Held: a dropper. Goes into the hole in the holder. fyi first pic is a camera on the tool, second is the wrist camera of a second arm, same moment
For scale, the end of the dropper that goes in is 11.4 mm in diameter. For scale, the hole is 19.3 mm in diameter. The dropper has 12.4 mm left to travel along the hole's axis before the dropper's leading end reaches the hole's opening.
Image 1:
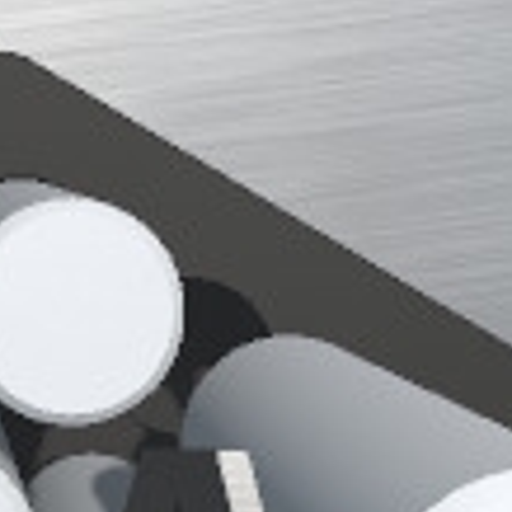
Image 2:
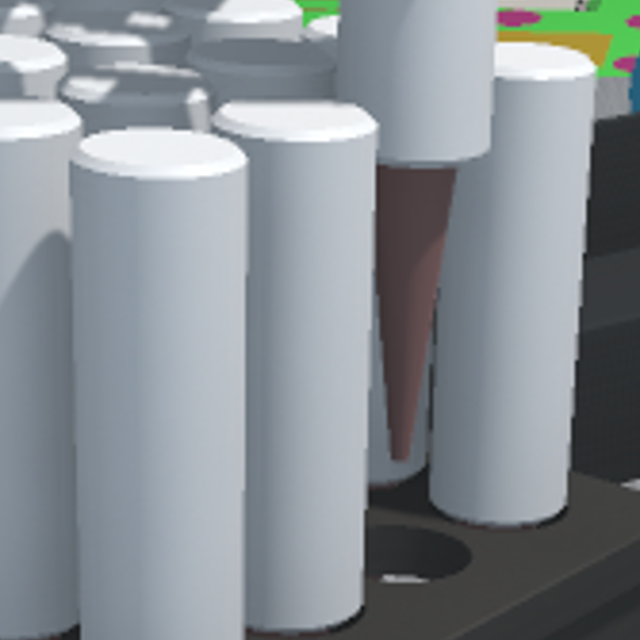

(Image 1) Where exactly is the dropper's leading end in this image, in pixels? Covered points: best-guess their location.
[205, 378]
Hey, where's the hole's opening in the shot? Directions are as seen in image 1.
[191, 361]
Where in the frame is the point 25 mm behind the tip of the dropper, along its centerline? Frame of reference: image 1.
[253, 416]
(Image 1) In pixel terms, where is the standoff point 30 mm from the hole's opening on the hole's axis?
[244, 402]
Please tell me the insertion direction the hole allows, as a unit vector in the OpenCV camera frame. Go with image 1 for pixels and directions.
[0.00, 0.00, 1.00]
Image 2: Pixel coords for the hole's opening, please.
[397, 553]
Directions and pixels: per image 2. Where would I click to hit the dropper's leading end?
[399, 458]
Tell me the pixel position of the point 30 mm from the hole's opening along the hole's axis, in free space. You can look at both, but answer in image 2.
[405, 323]
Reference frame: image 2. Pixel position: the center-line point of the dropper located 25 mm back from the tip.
[407, 262]
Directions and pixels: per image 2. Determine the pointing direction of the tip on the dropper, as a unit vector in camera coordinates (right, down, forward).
[-0.05, 0.88, 0.46]
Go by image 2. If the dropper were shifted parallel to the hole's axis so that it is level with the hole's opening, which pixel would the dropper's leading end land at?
[396, 551]
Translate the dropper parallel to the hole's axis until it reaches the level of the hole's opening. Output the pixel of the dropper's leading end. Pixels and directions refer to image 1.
[186, 362]
